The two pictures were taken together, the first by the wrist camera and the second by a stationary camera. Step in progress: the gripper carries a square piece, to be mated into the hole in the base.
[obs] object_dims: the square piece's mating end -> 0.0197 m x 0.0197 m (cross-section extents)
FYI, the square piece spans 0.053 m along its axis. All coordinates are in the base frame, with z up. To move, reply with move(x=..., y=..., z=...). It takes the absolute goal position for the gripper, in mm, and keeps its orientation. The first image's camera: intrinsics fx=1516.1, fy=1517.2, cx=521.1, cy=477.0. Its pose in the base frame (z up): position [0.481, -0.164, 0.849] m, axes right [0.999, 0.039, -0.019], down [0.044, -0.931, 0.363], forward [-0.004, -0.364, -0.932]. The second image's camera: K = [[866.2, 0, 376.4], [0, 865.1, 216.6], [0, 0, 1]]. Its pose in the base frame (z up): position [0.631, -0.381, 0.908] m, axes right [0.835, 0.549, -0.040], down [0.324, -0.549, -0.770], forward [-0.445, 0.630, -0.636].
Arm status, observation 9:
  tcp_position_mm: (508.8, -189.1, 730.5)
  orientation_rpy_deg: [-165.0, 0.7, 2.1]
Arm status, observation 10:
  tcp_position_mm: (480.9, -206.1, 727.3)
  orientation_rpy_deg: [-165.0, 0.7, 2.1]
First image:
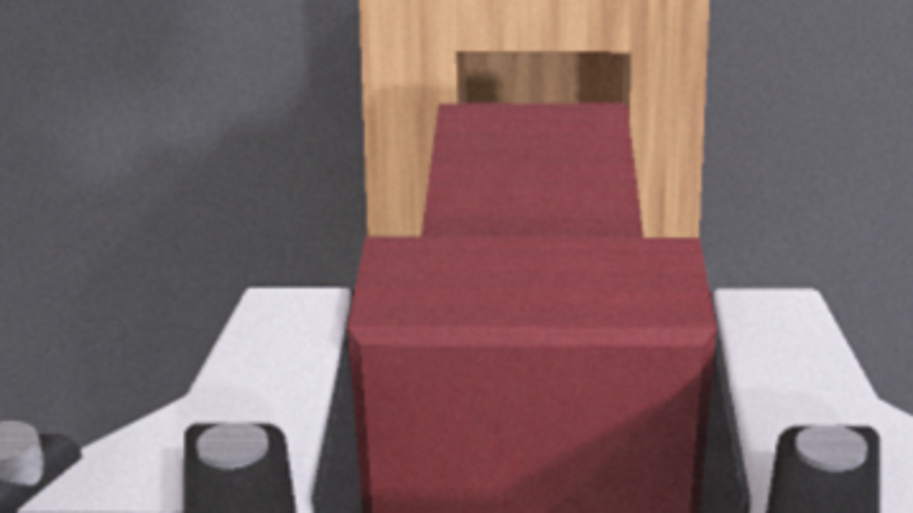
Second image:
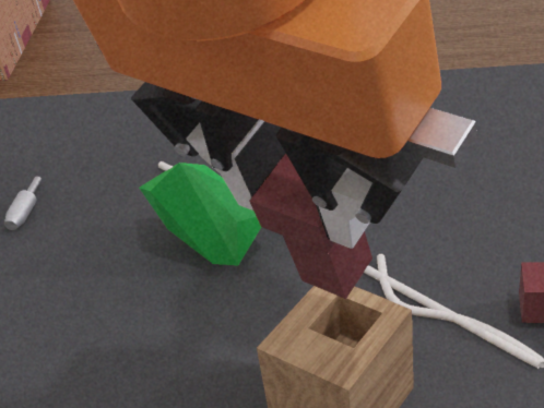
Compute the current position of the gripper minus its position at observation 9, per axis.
(-27.9, -17.0, -3.2)

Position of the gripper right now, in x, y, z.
(480.9, -206.1, 727.3)

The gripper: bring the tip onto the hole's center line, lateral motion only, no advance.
move(x=481.8, y=-205.1, z=727.3)
